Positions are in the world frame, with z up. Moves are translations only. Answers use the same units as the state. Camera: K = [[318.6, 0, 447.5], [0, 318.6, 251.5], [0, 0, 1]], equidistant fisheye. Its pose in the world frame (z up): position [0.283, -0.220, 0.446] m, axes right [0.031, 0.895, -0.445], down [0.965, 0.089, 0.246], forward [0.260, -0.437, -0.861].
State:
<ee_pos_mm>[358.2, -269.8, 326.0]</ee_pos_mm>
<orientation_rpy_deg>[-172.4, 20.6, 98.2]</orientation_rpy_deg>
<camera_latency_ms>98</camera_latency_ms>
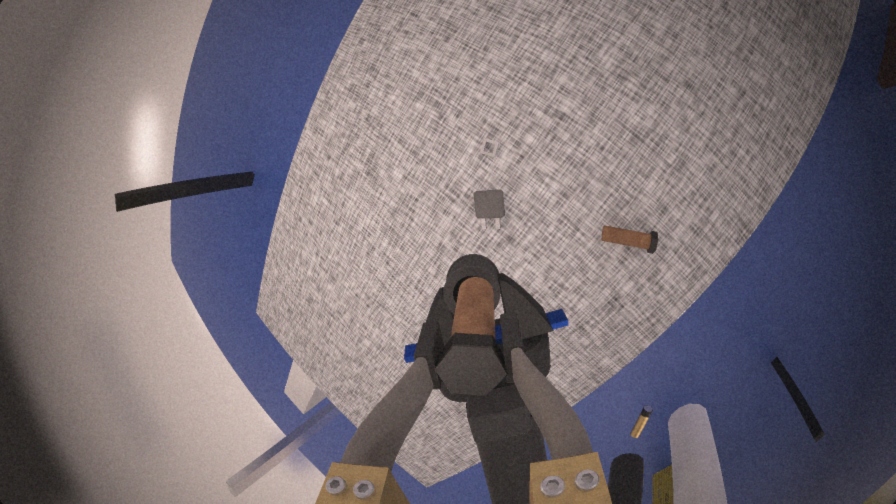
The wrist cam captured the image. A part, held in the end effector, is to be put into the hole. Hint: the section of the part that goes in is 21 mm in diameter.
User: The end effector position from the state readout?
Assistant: [358.2, -269.8, 326.0]
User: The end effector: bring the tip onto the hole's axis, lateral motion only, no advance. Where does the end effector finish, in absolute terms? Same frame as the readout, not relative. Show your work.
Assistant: Now at [358.2, -269.8, 326.0]
Move by [2.6, -2.5, 1.2]
x: 358.2 + 2.6 = 360.8
y: -269.8 - 2.5 = -272.3
z: 326.0 + 1.2 = 327.2
So: [360.8, -272.3, 327.2]
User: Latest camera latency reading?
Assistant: 98 ms
